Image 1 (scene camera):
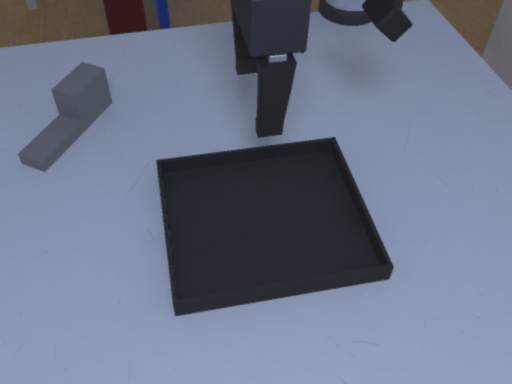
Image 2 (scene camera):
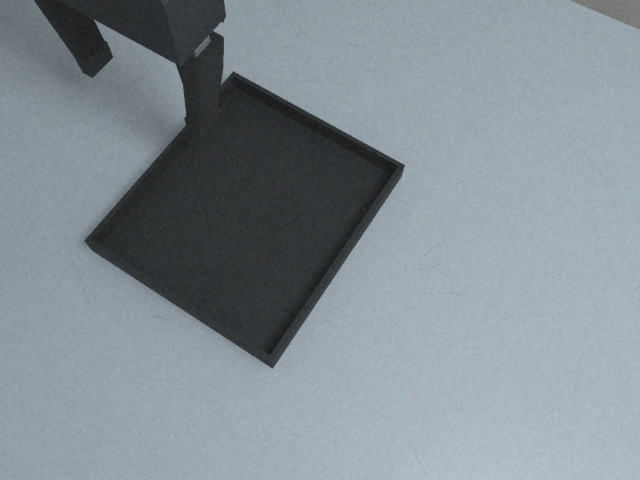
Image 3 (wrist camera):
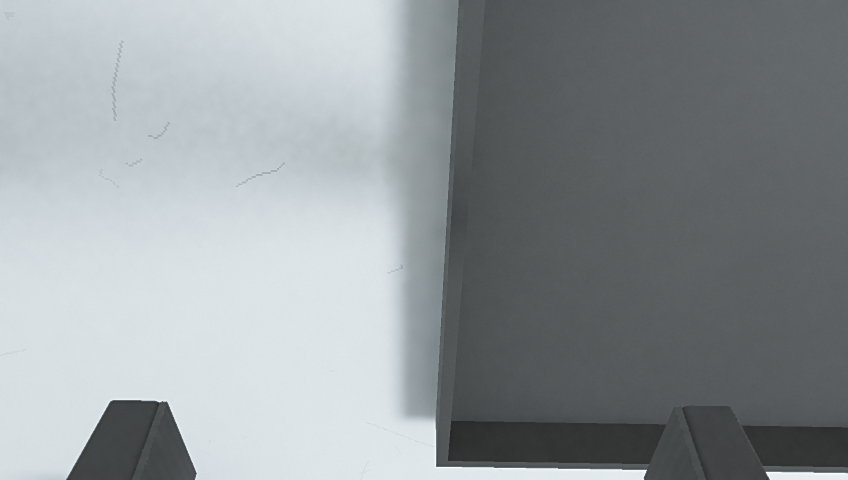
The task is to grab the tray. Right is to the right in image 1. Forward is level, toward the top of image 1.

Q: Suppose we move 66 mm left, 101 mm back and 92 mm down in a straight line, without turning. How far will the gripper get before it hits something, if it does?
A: About 94 mm
